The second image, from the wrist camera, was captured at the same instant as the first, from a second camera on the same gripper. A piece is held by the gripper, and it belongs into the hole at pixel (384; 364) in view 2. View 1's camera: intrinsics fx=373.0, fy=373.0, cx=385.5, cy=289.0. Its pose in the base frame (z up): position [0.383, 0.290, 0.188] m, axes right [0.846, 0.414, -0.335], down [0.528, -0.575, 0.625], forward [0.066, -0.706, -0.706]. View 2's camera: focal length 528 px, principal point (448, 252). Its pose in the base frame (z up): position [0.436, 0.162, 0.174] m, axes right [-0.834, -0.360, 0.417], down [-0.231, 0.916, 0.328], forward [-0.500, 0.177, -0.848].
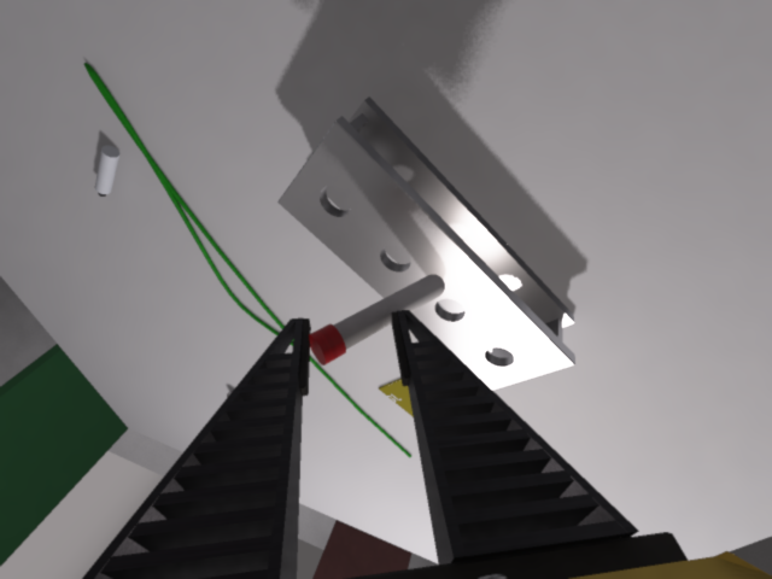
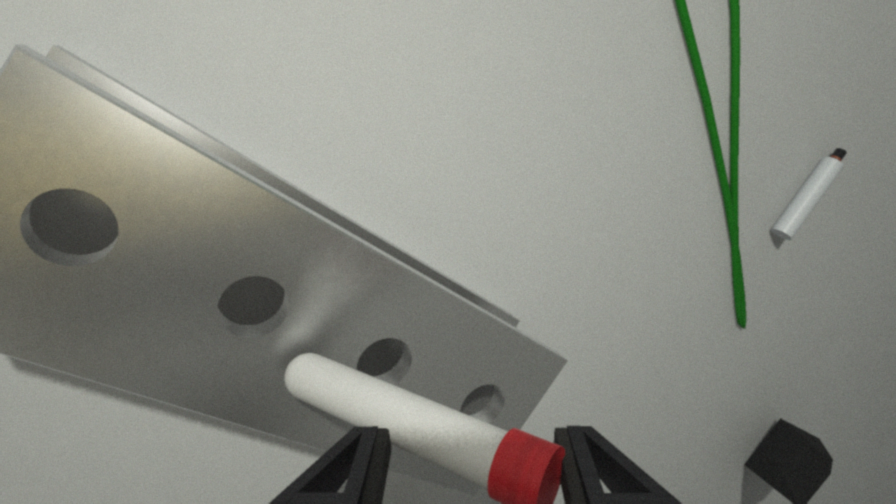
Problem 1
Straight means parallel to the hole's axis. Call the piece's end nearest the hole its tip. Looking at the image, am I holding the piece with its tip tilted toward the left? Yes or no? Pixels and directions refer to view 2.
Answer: Yes
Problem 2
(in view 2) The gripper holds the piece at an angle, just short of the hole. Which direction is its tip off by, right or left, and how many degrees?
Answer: Left, 31 degrees
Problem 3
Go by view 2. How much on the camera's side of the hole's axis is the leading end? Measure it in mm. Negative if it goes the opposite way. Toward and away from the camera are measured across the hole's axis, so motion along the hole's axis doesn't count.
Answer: 9.0
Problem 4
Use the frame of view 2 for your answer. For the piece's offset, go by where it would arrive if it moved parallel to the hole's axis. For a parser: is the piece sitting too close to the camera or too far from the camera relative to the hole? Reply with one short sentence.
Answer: It is too close to the camera.
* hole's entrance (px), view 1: (395, 258)
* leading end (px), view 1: (441, 281)
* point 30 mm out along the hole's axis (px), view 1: (363, 316)
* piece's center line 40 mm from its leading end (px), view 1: (344, 334)
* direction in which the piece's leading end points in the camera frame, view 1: [0.78, -0.40, 0.47]
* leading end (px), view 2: (293, 369)
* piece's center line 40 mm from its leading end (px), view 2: (487, 455)
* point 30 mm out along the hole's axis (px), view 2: (448, 466)
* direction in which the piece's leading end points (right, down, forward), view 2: [-0.84, -0.19, 0.52]
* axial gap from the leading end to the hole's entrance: 0.8 mm
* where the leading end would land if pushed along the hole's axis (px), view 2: (292, 367)
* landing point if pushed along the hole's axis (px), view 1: (442, 280)
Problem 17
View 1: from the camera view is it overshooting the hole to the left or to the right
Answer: to the right
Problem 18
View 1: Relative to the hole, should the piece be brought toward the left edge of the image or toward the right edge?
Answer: It should be brought toward the left edge.
